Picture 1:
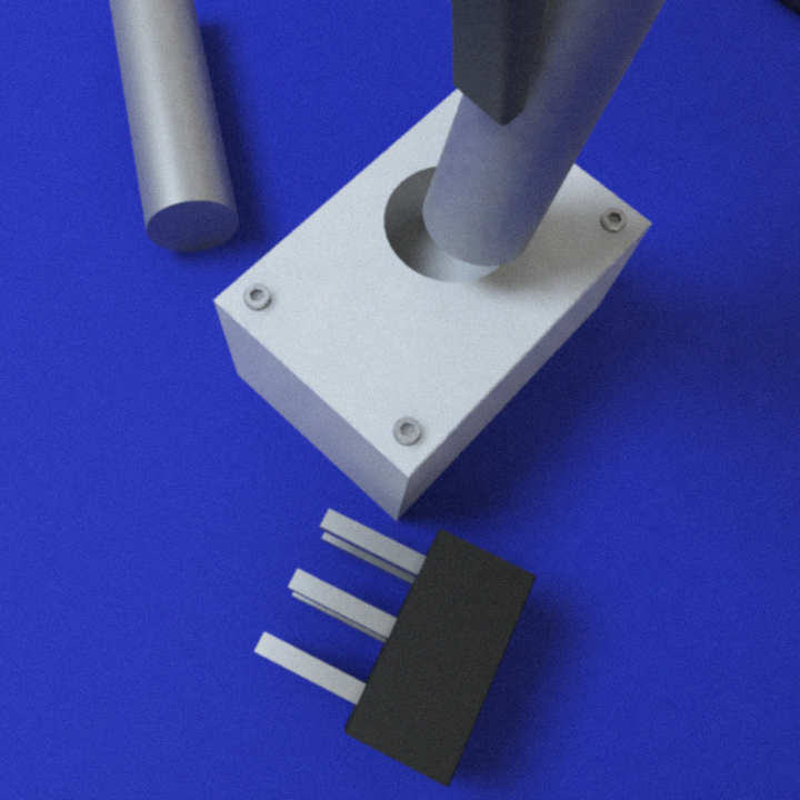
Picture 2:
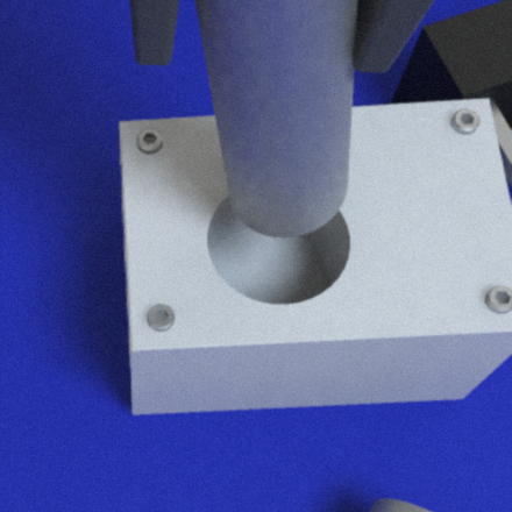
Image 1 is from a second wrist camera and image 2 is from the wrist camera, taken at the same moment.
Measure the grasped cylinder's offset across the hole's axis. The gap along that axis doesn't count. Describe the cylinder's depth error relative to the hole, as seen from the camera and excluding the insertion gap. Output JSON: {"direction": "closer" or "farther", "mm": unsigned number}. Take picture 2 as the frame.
{"direction": "farther", "mm": 5.6}

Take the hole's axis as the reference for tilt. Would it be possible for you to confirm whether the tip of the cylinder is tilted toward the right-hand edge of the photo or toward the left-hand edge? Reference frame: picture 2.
It is tilted toward the right-hand edge.
